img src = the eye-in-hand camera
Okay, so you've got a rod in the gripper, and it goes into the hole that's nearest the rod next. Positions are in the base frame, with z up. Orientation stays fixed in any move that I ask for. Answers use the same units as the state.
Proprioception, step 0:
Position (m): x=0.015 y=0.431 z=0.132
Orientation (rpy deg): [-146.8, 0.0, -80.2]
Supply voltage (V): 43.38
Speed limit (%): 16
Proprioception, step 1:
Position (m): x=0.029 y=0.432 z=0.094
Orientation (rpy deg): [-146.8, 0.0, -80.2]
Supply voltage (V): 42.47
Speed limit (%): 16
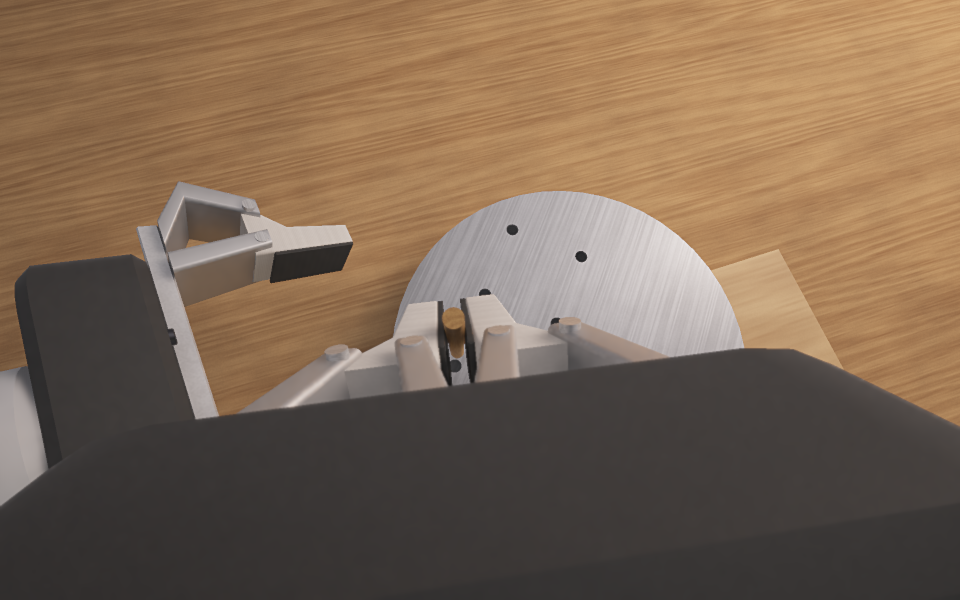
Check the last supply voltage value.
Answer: 42.47 V
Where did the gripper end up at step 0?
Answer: x=0.015 y=0.431 z=0.132
